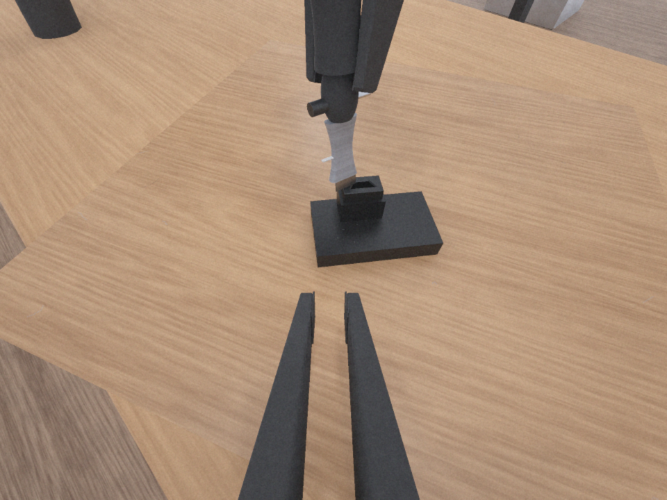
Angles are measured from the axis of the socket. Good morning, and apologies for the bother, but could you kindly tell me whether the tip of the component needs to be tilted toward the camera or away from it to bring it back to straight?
Away
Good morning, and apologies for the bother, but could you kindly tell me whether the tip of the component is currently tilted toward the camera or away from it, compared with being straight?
Toward
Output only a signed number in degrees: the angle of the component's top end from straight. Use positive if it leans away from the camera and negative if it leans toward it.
8
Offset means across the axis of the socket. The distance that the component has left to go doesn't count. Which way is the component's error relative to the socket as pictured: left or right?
Left
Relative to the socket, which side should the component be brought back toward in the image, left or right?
Right
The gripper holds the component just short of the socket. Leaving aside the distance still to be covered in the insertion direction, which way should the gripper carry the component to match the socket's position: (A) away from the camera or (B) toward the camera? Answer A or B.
A
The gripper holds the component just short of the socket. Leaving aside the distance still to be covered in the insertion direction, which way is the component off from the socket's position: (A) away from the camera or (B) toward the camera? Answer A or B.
B
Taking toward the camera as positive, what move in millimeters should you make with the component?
-4.2 mm
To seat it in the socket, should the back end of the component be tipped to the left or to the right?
right
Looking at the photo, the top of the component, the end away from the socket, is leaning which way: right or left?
left
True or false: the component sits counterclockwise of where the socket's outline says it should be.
True.
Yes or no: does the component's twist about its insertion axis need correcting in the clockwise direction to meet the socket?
Yes
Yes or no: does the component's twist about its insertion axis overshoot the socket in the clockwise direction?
No
